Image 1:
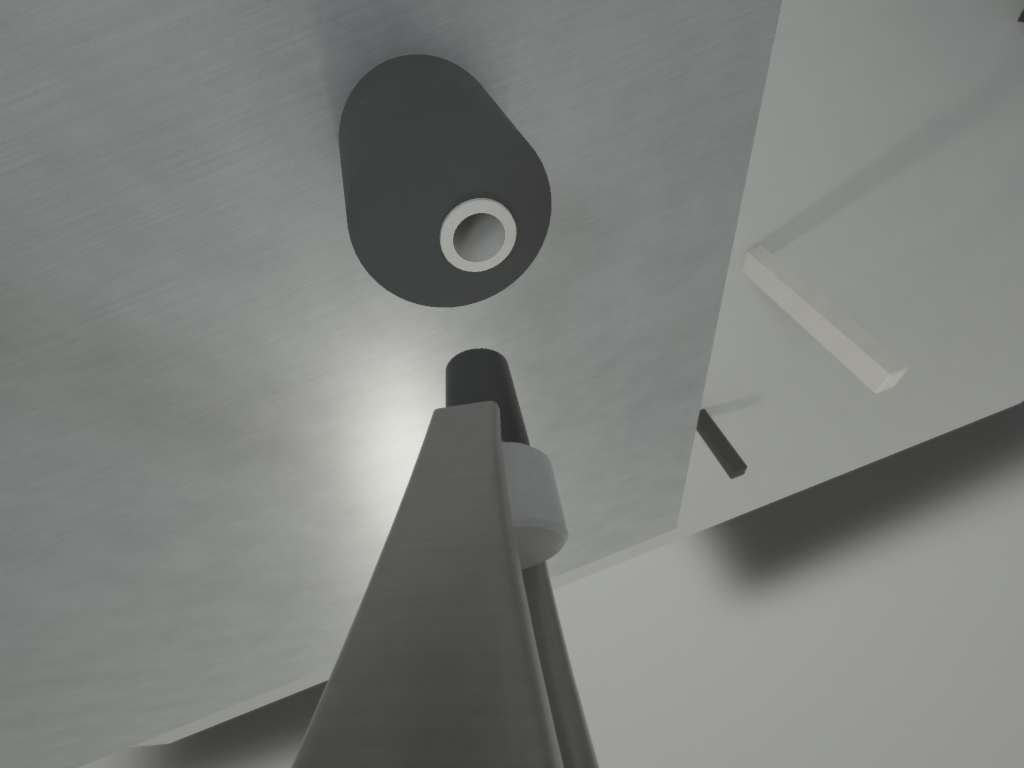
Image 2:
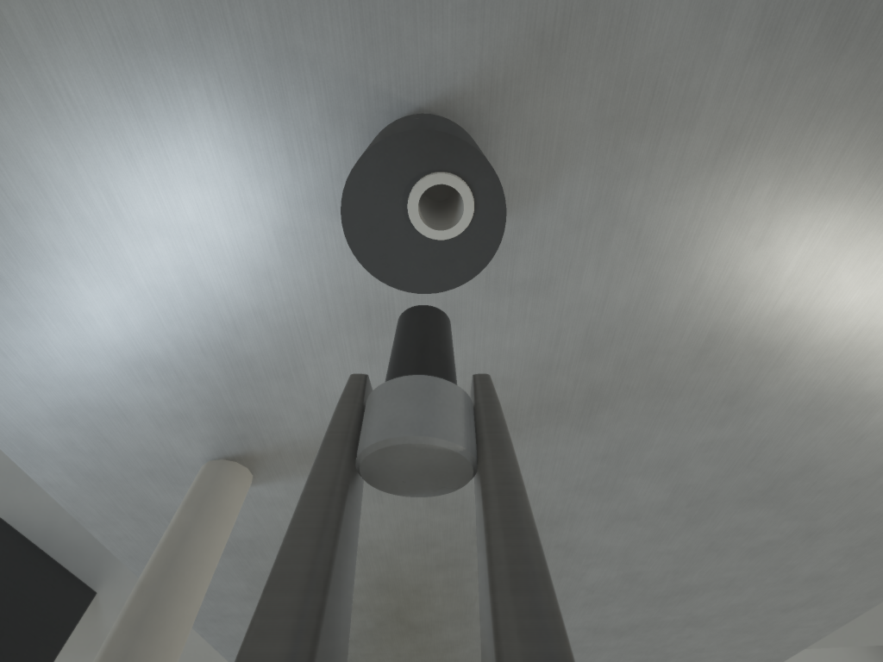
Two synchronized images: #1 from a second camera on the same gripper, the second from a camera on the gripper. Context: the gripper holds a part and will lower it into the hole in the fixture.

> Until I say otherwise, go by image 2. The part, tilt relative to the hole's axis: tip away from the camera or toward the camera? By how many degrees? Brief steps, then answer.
If it were straight, the part would be seen about 34° from end-on
It's seen about 42° from end-on
Its back end leans 42 - 34 = 8° away from the camera, so its tip points toward the camera
=> Toward, 8 degrees
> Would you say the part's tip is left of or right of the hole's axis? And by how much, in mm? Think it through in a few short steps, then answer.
Tip at x=424, y=325, hole at x=441, y=208
Gap along the axis ≈ 66.0 mm
Pushed straight in, it lands at x=424, y=243
Its miss has a component of 17.8 px left
Scale that way ≈ 2.29 px/mm
Offset = 17.8 / 2.29 = 7.8 mm
=> Left, 7.8 mm
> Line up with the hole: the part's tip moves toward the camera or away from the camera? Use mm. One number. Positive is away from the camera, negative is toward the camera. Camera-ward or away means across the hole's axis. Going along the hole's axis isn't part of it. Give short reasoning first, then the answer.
Image 2: tip at x=424, y=325, hole at x=441, y=208
Image 1: tip at x=477, y=370, hole at x=479, y=238
Let g be the gap along the axis, d the offset away from image 2's camera, and s the offset to the right in image 2
s ≈ -7.8 mm
In image 2 it looks 33.1 mm out along the axis: 0.29 g + 0.95 d + 0.08 s = 33.1
In image 1 it looks 28.6 mm out along the axis: 0.55 g - 0.06 d + 0.84 s = 28.6
Solving: g = 65.6 mm, d = 15.5 mm
=> -15.5
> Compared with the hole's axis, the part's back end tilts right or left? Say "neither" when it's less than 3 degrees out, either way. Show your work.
Tip at x=424, y=325
30 mm back along its center line: x=420, y=407
If it were straight, that would be at x=423, y=396
The difference has a component of 4.7 px left
At about 4.14 px/mm, that's 4.7 / 4.14 = 1.1 mm
Its back end leans asin(1.1 / 30) = 2° that way, so its tip points right
=> neither
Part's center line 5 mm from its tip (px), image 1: x=479, y=385
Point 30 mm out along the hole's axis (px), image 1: x=502, y=287
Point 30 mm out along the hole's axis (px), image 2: x=443, y=233
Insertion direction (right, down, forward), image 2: [-0.03, -0.57, 0.82]
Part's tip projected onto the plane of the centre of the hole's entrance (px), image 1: x=432, y=237
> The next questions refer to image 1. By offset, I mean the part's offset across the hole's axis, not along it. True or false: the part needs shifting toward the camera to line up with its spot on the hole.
False
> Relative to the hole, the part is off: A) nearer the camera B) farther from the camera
A
